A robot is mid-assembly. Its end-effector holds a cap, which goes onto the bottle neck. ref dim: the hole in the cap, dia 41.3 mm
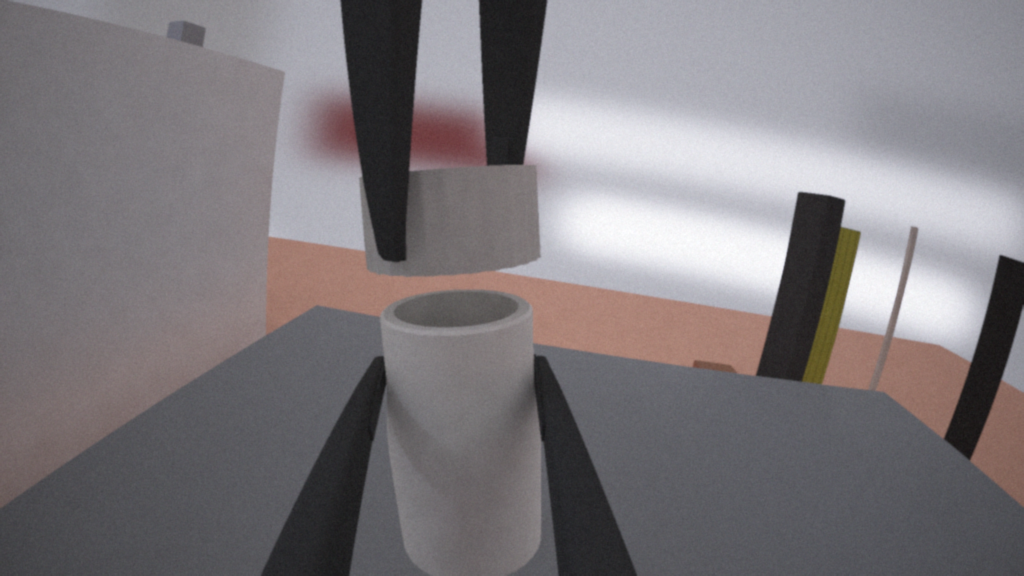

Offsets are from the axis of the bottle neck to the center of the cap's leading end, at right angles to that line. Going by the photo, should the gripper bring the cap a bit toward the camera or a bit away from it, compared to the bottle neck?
A bit toward the camera, 4 mm.
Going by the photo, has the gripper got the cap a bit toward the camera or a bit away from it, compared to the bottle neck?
A bit away from the camera, 4 mm.
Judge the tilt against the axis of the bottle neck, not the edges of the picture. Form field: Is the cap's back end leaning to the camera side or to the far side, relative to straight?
The back end leans 3° to the far side.
